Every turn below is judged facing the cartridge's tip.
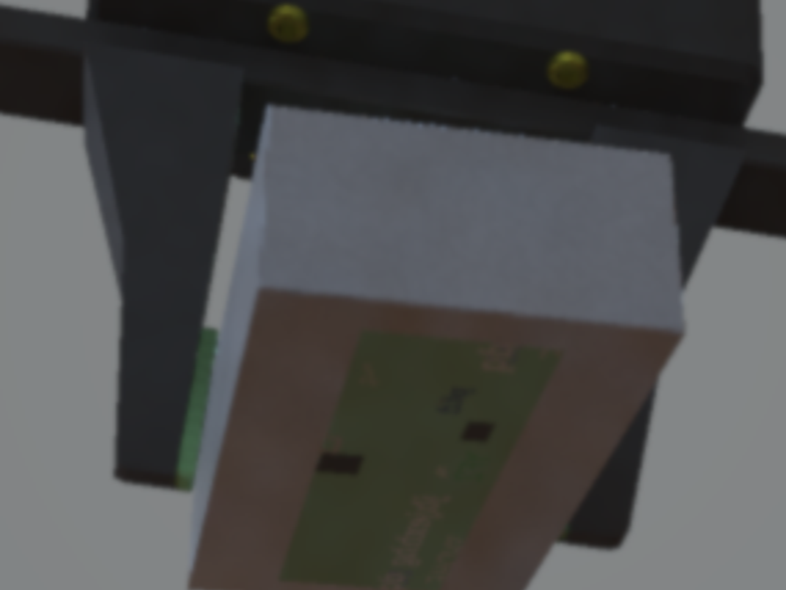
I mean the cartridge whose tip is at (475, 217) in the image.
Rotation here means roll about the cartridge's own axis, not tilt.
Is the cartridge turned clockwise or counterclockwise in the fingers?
Counterclockwise
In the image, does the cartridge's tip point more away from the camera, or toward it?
Toward
